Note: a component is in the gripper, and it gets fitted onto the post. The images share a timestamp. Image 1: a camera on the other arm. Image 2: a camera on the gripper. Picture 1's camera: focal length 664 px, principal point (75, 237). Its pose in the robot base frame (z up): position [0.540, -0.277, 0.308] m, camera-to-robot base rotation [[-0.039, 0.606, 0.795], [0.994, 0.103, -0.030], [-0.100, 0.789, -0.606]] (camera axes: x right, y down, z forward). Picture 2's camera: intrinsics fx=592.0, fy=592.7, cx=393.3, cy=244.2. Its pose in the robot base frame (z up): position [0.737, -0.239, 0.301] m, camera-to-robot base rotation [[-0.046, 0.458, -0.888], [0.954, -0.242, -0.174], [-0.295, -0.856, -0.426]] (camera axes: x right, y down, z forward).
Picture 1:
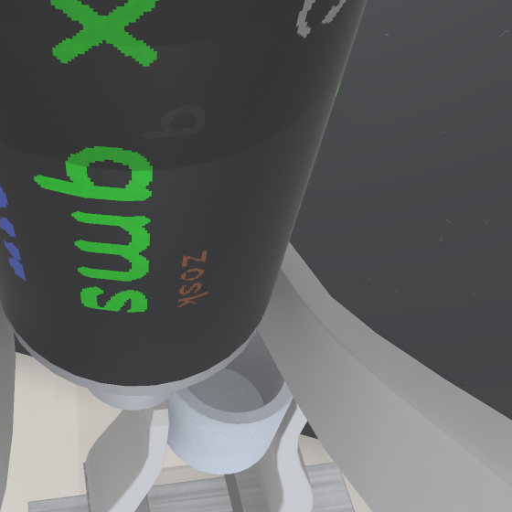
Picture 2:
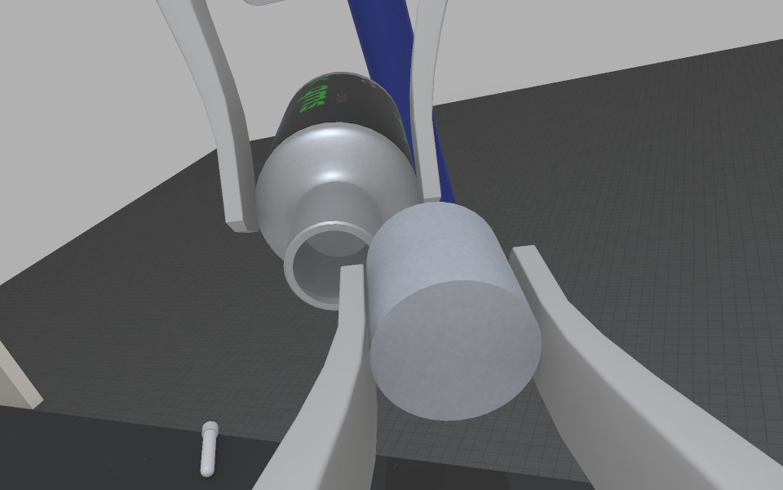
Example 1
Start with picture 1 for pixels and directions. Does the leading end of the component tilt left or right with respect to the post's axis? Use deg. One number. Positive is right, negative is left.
0
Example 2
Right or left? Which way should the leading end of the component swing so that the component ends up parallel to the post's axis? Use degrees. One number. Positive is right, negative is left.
0
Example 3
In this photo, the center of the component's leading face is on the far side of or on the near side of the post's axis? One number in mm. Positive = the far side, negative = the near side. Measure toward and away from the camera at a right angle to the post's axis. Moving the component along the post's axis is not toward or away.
5
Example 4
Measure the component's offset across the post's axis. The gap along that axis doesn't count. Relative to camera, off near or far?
Far
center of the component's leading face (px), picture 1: (231, 361)
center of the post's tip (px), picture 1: (131, 359)
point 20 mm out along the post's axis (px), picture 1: (131, 405)
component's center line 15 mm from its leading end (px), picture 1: (221, 395)
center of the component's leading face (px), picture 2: (433, 263)
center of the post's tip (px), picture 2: (335, 268)
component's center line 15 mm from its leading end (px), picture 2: (445, 310)
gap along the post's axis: 4 mm
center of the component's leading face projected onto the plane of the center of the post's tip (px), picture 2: (430, 253)
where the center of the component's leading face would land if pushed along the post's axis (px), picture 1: (233, 351)
